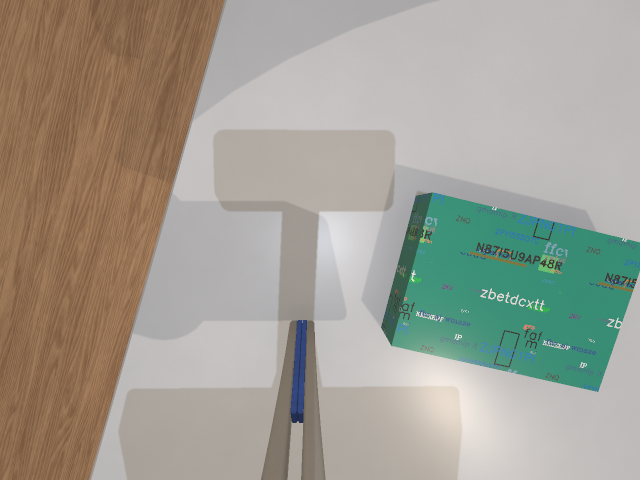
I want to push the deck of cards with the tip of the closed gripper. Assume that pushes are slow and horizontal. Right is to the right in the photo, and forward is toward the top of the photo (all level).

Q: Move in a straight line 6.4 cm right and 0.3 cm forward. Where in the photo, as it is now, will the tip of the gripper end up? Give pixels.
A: (435, 318)

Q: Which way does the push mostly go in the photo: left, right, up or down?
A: right

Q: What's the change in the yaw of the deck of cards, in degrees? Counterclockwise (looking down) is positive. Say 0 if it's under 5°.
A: 11

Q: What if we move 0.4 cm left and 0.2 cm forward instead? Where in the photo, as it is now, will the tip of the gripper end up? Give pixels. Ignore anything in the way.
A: (294, 321)

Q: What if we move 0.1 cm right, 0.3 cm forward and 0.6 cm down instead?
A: (304, 314)

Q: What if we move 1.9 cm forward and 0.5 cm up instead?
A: (301, 289)

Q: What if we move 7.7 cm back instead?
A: (303, 472)

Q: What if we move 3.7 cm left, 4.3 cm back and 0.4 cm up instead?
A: (224, 415)
